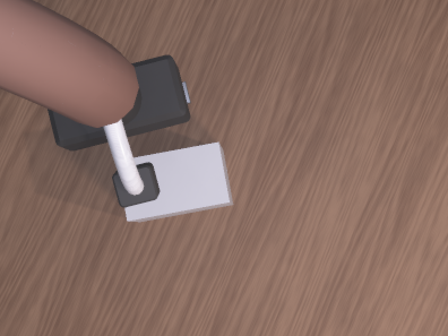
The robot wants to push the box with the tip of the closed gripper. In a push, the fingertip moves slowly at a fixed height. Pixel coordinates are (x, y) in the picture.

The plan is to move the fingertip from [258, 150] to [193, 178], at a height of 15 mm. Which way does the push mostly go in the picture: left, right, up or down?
left

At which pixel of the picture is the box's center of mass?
[177, 183]

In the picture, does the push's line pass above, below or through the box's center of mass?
Through it

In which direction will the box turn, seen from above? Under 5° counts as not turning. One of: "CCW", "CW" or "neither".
neither
